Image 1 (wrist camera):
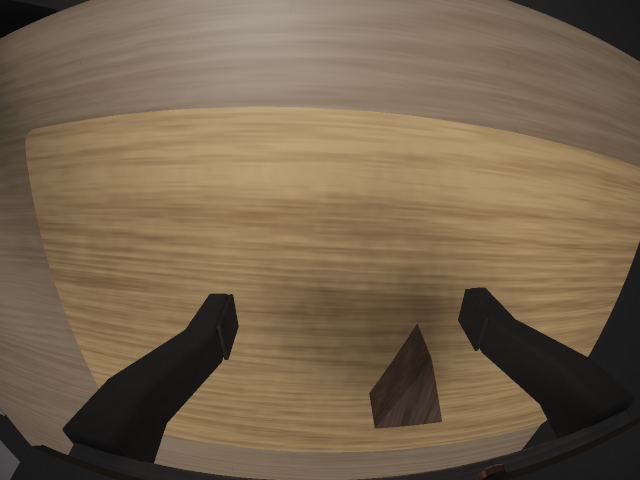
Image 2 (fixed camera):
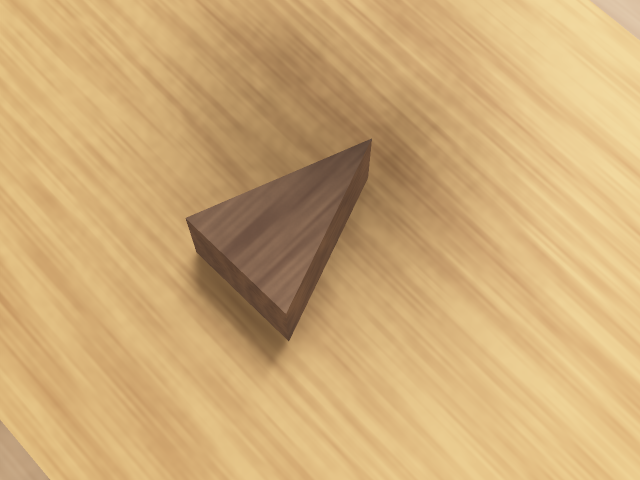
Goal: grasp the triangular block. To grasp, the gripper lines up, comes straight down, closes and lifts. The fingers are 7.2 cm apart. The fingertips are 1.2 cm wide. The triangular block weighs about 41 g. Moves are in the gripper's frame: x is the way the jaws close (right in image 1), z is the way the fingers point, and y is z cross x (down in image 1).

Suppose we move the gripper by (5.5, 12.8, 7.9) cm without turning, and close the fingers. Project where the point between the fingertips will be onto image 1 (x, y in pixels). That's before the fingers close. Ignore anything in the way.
(408, 384)

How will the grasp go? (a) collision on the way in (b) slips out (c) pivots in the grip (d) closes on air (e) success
e
